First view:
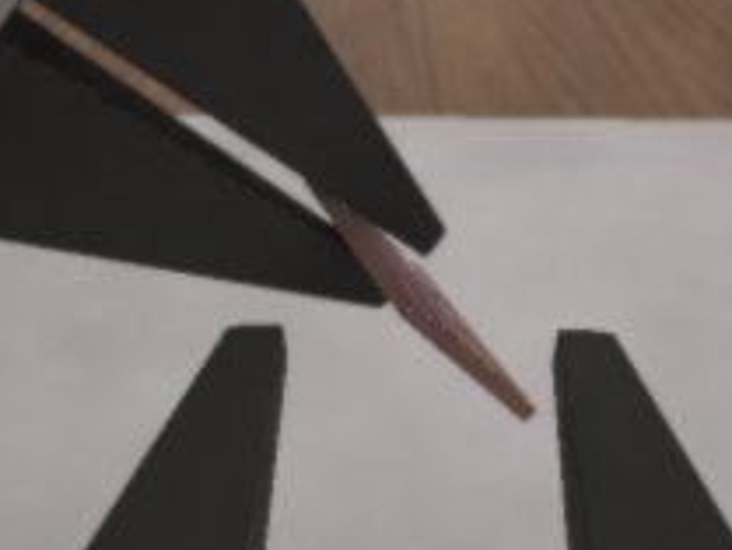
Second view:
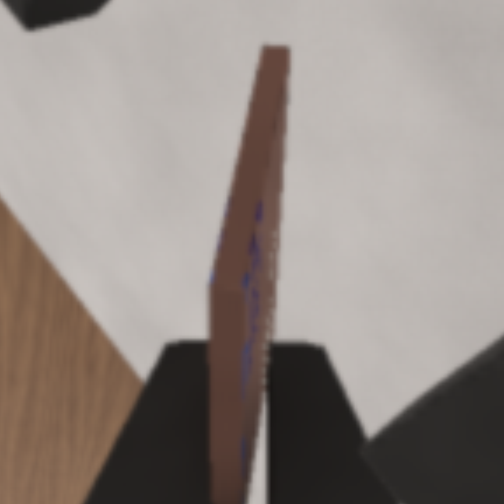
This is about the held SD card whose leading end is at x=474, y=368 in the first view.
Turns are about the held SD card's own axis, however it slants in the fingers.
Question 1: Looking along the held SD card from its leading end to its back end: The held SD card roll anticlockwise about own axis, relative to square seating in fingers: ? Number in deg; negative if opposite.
-7
